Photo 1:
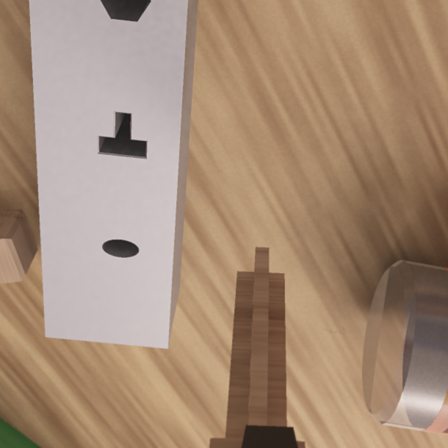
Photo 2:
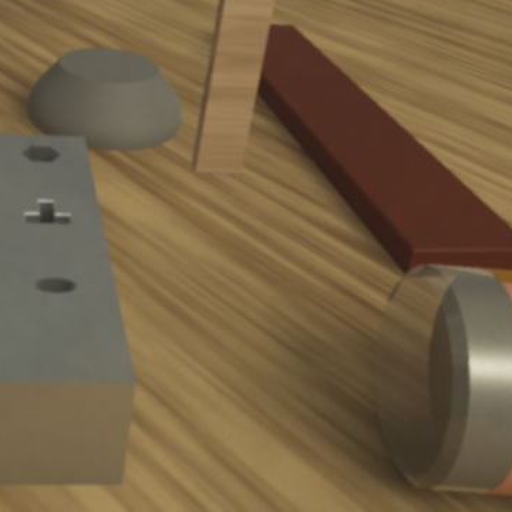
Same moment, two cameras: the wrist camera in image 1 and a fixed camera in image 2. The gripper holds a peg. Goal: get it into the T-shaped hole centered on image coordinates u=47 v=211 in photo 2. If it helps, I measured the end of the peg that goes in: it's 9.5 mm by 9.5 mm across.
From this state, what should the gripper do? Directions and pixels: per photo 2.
Twist the peg 3.2 degrees clockwise, as seen from its rear end. Shift the peg 33.9 mm left and 8.9 mm away from the camera. Then slide it straight in.
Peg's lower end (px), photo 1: (261, 265)
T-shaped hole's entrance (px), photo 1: (122, 134)
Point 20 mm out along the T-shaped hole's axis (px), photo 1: (102, 183)
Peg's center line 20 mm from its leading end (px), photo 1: (259, 333)
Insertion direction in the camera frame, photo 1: [0.01, -0.50, 0.87]
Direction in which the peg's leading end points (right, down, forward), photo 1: [0.00, -0.50, 0.87]
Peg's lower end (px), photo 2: (211, 164)
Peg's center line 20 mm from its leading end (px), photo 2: (228, 72)
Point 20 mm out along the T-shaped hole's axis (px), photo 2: (53, 130)
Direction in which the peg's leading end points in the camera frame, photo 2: [-0.10, 0.89, 0.44]
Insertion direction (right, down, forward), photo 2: [-0.09, 0.89, 0.45]
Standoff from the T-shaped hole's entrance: 20.7 mm
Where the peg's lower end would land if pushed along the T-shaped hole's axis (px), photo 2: (197, 250)
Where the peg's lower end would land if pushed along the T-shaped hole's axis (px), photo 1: (264, 209)
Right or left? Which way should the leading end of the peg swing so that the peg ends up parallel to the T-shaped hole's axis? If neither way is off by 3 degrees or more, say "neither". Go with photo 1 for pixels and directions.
neither
